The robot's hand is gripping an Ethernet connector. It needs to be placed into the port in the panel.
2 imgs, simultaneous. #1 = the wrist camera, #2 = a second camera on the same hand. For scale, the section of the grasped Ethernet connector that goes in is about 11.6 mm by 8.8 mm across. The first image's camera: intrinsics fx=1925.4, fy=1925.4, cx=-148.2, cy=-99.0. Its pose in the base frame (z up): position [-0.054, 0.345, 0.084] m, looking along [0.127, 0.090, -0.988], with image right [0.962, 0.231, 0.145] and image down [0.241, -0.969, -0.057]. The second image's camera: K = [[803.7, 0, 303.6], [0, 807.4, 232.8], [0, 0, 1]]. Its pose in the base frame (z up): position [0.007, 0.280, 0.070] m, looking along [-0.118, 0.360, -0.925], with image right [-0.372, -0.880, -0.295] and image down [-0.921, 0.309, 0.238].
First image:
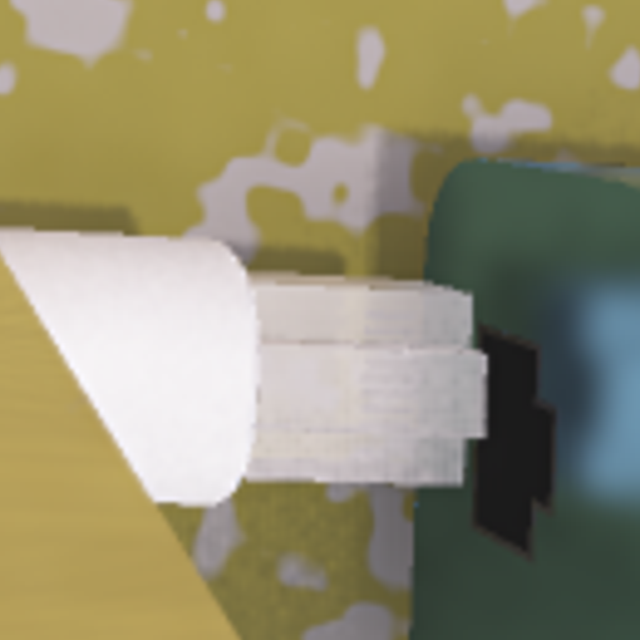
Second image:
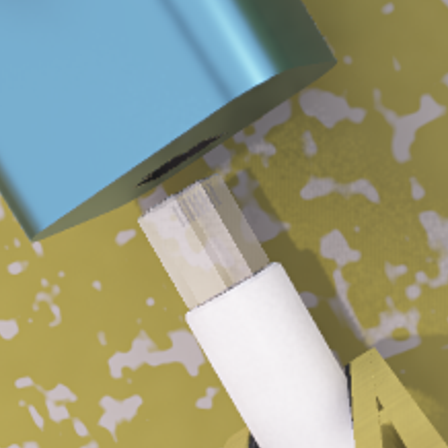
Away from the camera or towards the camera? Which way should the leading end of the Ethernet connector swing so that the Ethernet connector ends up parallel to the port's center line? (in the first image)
Towards
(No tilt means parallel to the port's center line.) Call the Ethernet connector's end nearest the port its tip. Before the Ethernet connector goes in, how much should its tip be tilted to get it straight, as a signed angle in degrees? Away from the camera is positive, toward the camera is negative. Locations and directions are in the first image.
-2°
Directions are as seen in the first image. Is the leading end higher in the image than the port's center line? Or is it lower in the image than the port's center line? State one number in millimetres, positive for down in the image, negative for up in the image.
-3.4
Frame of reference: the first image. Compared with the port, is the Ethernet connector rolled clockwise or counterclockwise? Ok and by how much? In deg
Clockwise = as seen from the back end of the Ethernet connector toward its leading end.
Counterclockwise, 1°
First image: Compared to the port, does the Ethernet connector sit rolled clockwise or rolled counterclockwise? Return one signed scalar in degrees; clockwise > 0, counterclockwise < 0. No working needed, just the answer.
-1
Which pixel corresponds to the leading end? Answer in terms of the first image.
[445, 380]
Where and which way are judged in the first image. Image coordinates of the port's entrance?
[505, 439]
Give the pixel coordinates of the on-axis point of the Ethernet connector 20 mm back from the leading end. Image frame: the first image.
[142, 367]
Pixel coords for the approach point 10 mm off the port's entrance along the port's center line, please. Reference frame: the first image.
[354, 434]
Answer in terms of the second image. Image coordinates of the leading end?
[177, 195]
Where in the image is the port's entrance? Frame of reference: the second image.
[179, 160]
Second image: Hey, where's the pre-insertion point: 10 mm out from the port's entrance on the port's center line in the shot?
[217, 221]
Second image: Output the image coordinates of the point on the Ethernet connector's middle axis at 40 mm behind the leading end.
[318, 438]
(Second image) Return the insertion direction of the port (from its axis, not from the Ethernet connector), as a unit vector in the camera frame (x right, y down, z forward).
[-0.52, -0.85, -0.05]
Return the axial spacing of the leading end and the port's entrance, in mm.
3.9 mm
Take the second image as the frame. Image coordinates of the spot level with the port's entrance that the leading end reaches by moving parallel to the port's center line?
[163, 171]
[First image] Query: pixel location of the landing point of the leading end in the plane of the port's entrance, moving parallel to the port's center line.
[503, 382]
